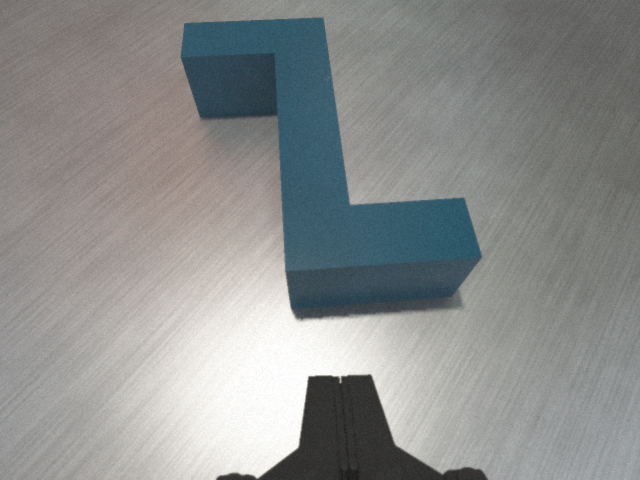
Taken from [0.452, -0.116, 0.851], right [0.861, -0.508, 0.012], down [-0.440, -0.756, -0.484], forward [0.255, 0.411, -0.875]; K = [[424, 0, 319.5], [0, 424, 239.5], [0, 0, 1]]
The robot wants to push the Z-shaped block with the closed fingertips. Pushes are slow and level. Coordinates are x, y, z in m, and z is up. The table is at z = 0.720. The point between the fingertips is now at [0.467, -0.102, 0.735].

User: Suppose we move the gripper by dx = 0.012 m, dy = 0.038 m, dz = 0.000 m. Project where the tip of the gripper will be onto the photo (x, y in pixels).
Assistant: [305, 256]

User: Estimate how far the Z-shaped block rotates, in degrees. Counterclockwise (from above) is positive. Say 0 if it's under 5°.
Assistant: 0
